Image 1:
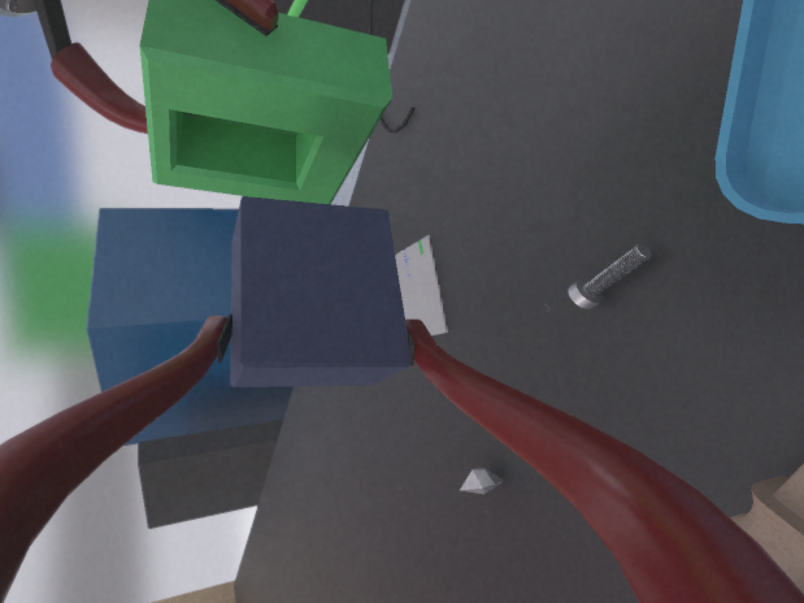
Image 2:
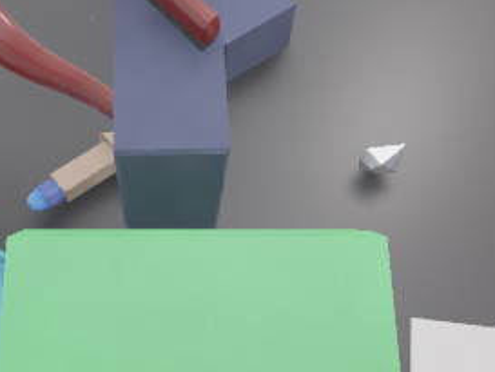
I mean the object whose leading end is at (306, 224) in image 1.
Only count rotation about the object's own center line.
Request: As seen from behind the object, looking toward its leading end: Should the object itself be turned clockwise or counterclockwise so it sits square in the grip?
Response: counterclockwise
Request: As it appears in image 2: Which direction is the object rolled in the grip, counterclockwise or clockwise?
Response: counterclockwise
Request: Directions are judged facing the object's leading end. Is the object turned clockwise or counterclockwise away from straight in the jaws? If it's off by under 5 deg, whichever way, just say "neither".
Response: counterclockwise
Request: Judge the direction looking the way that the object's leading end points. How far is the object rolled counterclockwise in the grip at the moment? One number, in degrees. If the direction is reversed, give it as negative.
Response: -14
